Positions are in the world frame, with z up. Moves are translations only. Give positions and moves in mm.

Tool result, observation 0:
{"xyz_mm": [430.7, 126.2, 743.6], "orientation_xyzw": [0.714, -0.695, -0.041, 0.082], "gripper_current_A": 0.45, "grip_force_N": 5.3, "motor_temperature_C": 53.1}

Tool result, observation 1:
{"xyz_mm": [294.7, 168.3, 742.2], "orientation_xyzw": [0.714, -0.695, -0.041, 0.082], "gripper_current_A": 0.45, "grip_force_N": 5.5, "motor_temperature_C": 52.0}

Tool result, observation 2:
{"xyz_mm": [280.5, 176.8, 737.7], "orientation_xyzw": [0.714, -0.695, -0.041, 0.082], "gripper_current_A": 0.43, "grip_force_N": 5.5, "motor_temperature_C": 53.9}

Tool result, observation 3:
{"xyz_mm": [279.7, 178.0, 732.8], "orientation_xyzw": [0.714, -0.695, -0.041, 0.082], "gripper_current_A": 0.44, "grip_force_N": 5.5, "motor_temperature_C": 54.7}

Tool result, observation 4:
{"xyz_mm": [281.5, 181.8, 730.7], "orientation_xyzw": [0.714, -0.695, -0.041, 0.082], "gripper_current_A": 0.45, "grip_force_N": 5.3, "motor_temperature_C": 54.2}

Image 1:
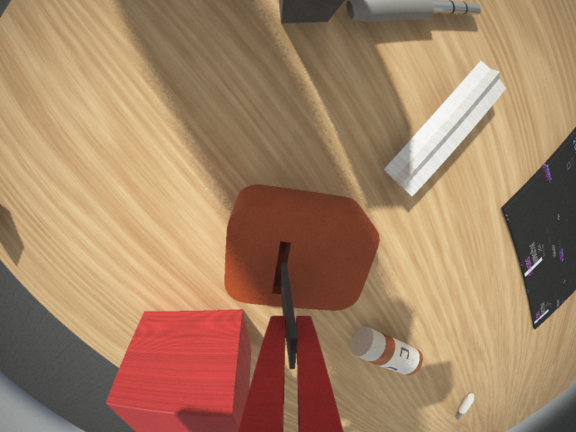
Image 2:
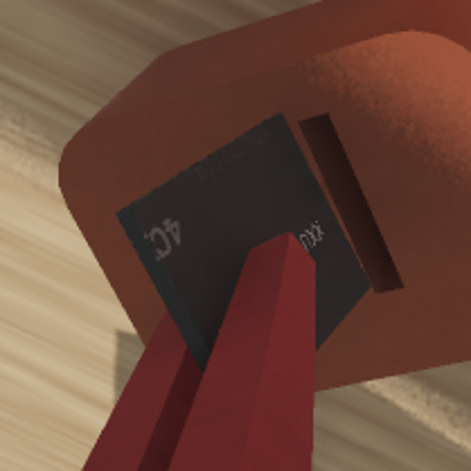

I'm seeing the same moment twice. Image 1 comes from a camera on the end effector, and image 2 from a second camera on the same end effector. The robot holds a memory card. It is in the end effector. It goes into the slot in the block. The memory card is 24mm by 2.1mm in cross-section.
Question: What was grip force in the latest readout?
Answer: 5.3 N
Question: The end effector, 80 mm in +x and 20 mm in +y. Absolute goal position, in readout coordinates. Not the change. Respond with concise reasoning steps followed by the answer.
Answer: Now at [281.5, 181.8, 730.7]
Move by [80.0, 20.0, 0.0]
x: 281.5 + 80.0 = 361.5
y: 181.8 + 20.0 = 201.8
z: 730.7 + 0.0 = 730.7
=> [361.5, 201.8, 730.7]
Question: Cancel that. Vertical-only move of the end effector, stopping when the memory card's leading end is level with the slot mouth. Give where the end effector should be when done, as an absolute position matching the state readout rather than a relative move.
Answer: [281.5, 181.8, 726.4]
